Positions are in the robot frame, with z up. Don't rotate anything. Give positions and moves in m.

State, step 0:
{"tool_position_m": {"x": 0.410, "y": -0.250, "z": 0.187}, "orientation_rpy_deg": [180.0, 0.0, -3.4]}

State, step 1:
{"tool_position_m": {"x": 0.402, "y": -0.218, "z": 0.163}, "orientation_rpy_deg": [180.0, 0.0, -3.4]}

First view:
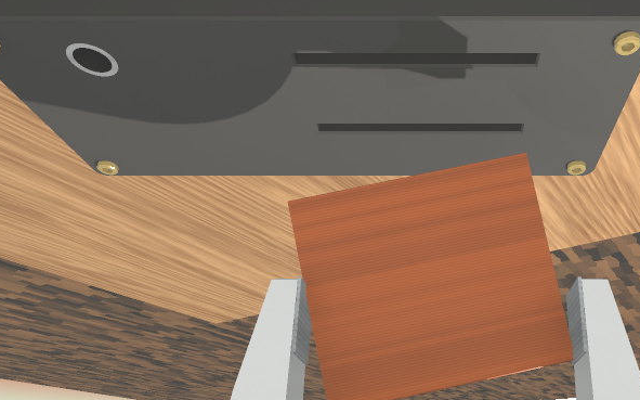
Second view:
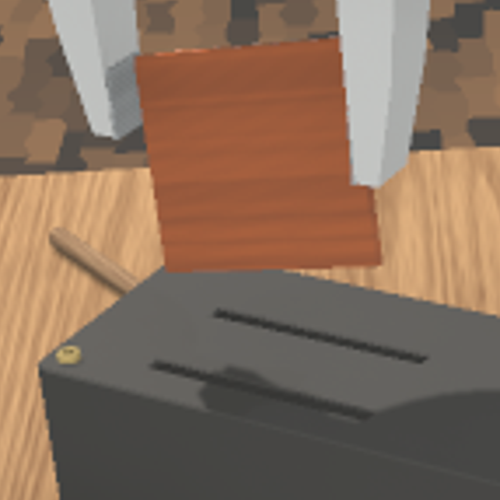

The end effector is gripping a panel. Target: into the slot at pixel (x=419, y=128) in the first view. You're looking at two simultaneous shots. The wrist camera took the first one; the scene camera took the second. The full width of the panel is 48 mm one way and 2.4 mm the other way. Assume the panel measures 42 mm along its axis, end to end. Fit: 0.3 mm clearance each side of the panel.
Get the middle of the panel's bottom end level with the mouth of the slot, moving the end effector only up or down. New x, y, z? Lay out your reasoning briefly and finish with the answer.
Now at {"x": 0.402, "y": -0.218, "z": 0.163}
Move by {"x": 0.000, "y": 0.000, "z": -0.023}
x: 0.402 + 0.000 = 0.402
y: -0.218 + 0.000 = -0.218
z: 0.163 - 0.023 = 0.140
Final answer: {"x": 0.402, "y": -0.218, "z": 0.140}
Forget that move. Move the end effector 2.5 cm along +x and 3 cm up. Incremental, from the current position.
{"x": 0.025, "y": 0.000, "z": 0.030}
